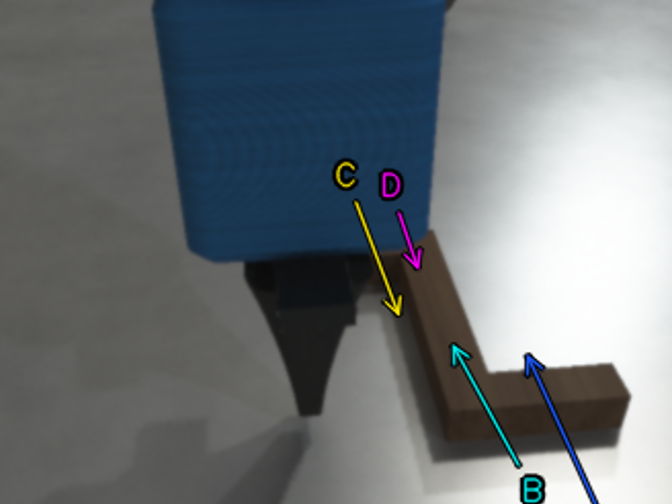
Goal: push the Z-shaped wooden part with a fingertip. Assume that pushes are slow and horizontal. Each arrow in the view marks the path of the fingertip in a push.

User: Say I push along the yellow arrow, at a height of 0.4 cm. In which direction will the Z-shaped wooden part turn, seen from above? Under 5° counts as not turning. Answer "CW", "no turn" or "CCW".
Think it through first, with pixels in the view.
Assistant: The push goes from (356, 201) to (398, 313).
In the view, it goes mostly down.
The center of mass is at (439, 322). Projected to the push's height, it's at (438, 328).
The push's line passes left of the center of mass.
Pushing down, left of the center of mass, turns it counterclockwise.
Answer: CCW
